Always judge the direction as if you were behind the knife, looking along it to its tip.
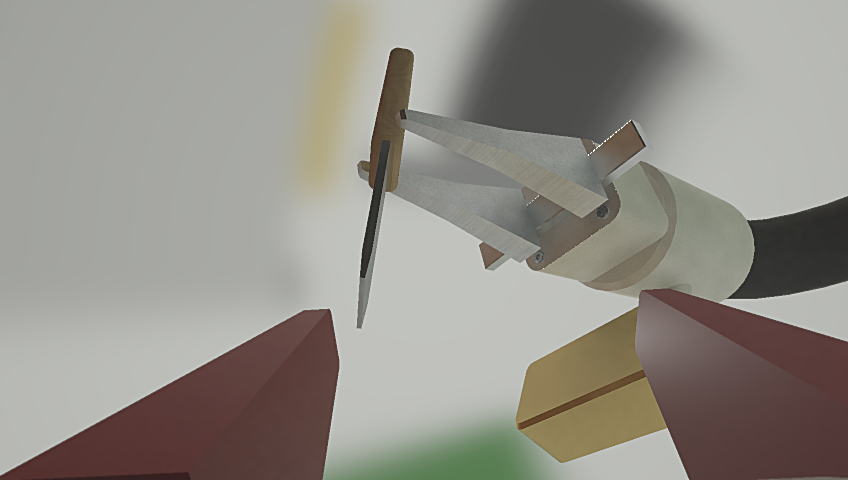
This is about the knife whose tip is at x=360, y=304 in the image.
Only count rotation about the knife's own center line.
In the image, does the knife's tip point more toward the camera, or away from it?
toward
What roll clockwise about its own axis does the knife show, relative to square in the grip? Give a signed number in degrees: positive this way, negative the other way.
27
